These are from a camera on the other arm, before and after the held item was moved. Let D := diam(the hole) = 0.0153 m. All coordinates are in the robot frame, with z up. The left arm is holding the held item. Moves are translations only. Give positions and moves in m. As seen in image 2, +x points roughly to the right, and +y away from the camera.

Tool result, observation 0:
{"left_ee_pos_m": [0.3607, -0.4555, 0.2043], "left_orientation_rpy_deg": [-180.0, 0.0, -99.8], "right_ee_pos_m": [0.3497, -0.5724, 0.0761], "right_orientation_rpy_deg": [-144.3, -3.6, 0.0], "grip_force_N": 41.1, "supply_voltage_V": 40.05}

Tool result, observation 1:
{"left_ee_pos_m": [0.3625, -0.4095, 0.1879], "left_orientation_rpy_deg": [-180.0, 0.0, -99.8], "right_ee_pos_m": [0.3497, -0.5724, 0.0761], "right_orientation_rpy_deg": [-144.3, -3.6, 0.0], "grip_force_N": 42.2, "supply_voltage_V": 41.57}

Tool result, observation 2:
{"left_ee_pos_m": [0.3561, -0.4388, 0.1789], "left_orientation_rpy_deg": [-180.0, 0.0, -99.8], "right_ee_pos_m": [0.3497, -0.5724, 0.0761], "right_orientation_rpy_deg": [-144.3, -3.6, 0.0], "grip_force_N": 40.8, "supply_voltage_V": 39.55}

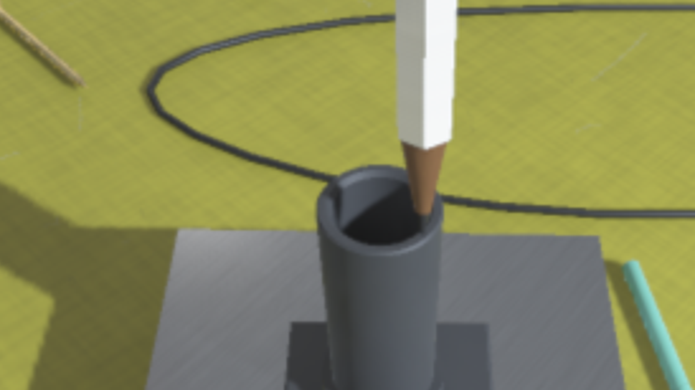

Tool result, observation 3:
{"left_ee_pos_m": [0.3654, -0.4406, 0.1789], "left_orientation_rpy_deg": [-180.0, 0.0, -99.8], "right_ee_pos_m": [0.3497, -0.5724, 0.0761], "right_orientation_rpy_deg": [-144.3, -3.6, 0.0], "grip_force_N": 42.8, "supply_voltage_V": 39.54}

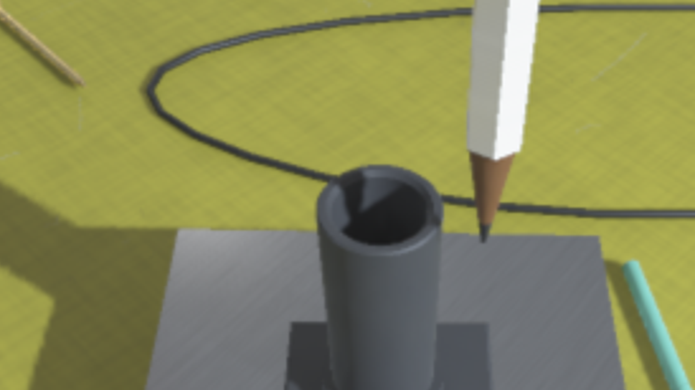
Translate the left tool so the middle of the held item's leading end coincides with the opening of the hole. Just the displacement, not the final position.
[-0.0160, 0.0078, -0.0006]
